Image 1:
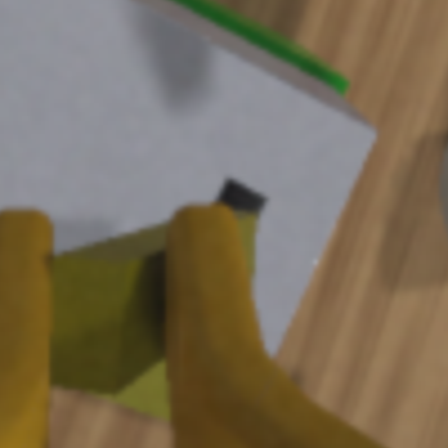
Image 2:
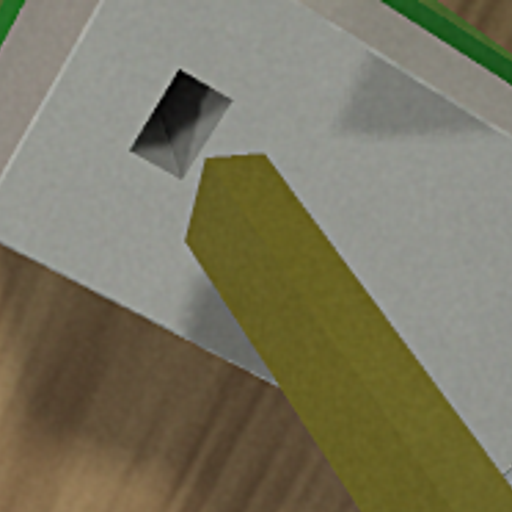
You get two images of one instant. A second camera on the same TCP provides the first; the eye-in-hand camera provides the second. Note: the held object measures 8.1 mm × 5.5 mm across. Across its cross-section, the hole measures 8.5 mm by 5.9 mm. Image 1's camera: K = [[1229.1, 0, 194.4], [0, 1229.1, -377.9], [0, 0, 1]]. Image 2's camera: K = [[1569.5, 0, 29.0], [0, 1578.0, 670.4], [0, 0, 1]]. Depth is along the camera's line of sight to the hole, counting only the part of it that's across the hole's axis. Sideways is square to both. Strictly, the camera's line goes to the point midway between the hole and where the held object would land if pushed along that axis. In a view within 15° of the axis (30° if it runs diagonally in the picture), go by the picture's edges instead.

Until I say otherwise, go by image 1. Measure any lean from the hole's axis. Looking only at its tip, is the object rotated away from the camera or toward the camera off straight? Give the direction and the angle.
Away from the camera, 18°
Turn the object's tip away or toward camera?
toward
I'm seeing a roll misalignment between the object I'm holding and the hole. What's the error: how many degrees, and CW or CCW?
24° CCW
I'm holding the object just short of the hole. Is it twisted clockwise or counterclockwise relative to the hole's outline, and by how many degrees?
Counterclockwise, 24 degrees.
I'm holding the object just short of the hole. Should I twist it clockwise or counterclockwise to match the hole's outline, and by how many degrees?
Clockwise, 24 degrees.
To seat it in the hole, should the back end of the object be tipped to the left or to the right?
right
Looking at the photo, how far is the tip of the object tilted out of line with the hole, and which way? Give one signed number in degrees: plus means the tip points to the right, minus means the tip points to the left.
11°
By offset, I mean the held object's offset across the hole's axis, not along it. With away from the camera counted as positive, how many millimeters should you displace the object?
1 mm
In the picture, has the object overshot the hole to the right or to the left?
It has overshot to the left.
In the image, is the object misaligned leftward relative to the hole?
Yes
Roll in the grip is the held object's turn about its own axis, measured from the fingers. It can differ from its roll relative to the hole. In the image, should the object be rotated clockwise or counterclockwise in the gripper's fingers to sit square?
counterclockwise
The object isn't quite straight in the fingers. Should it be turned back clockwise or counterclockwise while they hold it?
It should be turned back counterclockwise, 6 degrees.
